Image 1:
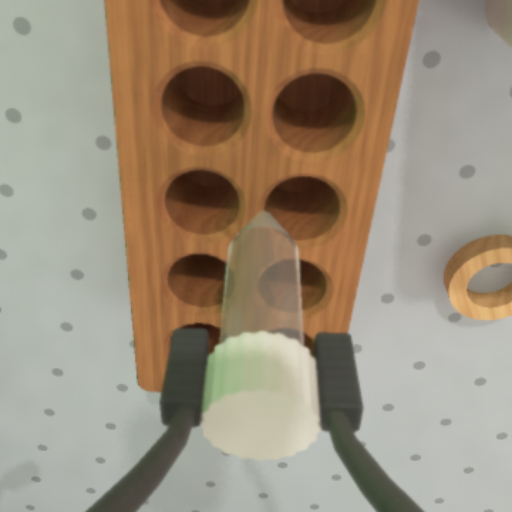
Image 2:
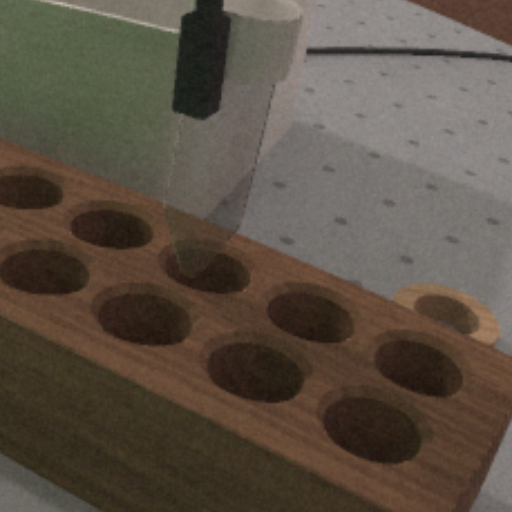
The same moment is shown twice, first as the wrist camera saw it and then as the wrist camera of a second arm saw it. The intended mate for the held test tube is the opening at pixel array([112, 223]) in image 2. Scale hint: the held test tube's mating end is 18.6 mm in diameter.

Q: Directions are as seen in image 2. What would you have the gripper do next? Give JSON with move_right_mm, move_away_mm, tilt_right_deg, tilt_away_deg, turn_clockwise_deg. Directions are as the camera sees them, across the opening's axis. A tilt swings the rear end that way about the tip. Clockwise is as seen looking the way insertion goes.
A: {"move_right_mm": -20.8, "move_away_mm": 23.9, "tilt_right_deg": -3, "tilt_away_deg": 1, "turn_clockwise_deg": 0}
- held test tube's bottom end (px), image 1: (263, 217)
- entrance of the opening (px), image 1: (314, 117)
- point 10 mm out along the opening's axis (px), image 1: (317, 134)
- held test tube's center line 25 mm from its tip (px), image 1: (262, 275)
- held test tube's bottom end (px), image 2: (189, 272)
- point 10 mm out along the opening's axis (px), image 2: (116, 189)
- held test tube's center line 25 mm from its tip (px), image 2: (210, 182)
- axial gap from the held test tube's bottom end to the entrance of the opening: 3.1 mm
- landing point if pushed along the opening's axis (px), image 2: (187, 283)
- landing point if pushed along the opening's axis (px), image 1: (263, 212)
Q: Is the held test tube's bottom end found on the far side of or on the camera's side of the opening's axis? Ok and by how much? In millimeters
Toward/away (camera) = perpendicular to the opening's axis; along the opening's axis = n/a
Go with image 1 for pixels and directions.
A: 27.7 mm to the far side
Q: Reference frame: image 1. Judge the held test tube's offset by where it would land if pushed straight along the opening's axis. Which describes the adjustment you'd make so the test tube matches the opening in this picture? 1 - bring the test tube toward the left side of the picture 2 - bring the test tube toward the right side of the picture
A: 2
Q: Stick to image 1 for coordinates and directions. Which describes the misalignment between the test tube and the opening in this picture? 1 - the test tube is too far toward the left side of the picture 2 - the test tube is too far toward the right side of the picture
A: 1
